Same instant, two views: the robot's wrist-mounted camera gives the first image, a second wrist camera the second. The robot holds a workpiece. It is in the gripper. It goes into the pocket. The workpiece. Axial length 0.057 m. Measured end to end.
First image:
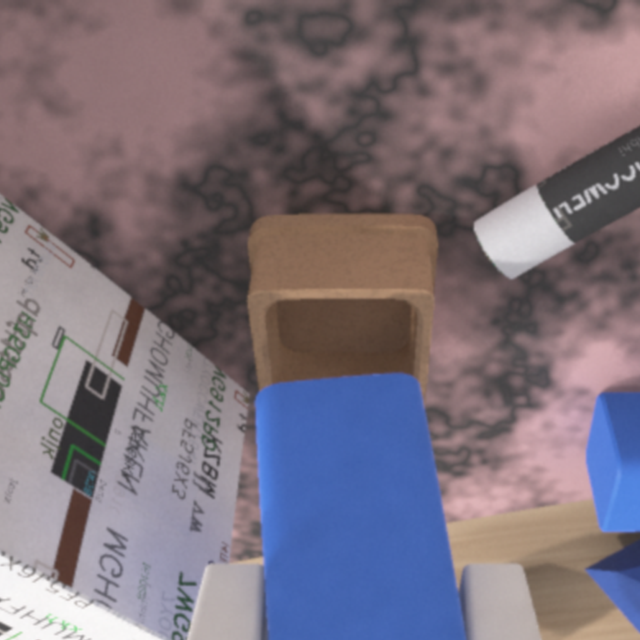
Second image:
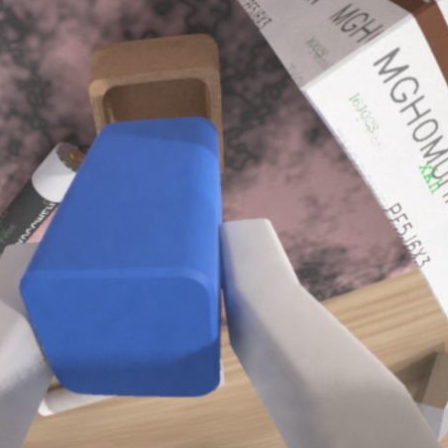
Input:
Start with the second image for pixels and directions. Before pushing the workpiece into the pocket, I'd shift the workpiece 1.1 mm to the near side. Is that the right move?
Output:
No. Swing the workpiece's rear end 7° right and 6° to the far side, pivoting on its leading end. Then make that move, and slide it straight in.
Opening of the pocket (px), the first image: (341, 359)
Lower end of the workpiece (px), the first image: (338, 424)
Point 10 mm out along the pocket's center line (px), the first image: (340, 393)
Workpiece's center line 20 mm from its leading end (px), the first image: (349, 516)
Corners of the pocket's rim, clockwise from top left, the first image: (262, 303), (419, 302), (411, 410), (274, 410)
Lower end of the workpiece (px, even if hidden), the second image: (161, 172)
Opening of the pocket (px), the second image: (159, 130)
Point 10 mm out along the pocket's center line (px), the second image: (160, 148)
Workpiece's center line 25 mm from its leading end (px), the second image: (148, 228)
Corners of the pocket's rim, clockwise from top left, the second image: (98, 89), (209, 77), (214, 169), (116, 179)
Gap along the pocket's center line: 19.6 mm
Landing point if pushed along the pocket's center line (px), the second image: (160, 134)
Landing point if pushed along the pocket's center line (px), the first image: (341, 355)
